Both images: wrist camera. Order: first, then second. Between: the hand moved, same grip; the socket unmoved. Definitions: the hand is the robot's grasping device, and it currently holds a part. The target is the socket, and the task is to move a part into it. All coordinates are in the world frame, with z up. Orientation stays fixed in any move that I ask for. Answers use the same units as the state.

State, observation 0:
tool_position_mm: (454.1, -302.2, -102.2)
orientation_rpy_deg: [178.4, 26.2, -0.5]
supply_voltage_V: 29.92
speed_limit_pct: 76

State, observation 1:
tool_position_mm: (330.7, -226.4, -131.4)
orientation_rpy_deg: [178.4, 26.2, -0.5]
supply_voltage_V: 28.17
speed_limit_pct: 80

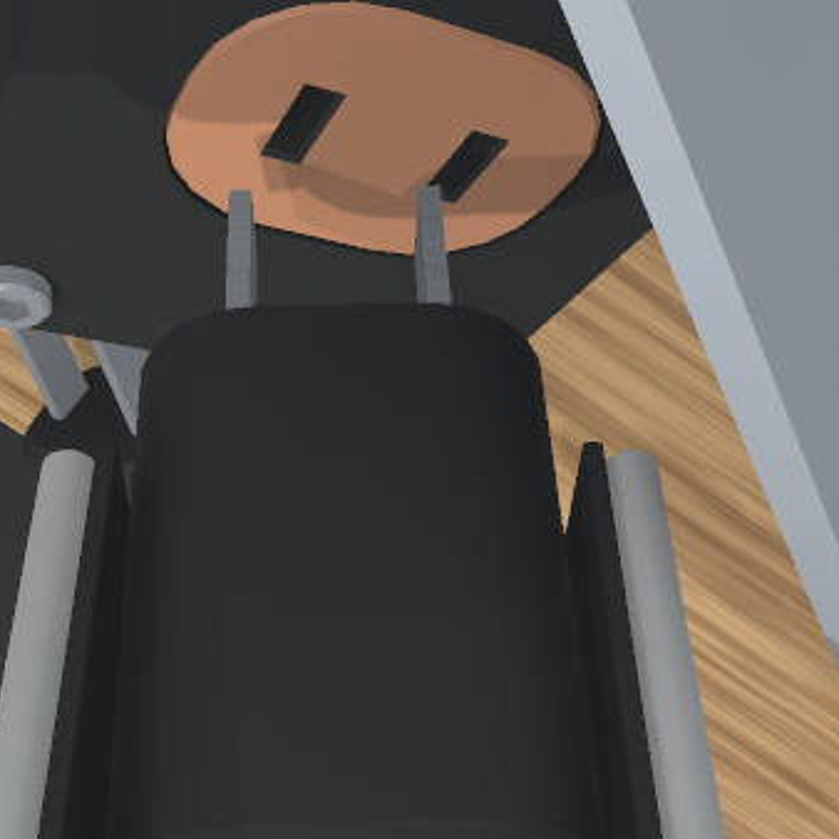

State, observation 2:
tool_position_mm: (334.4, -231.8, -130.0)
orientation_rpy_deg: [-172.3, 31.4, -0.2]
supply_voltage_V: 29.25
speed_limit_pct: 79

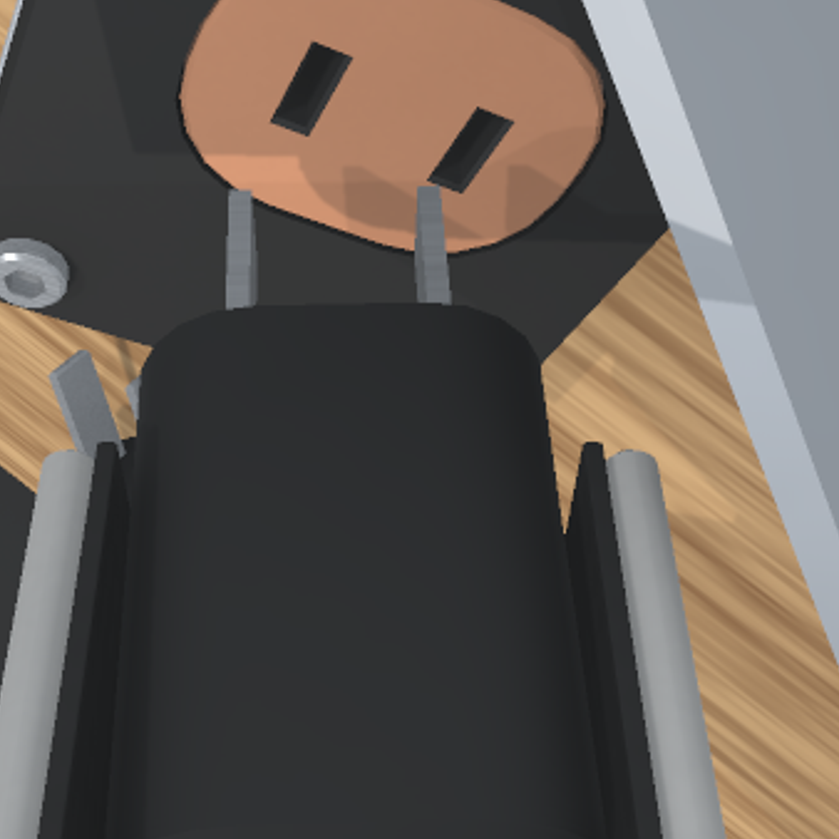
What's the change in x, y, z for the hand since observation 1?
(3.7, -5.4, 1.4)
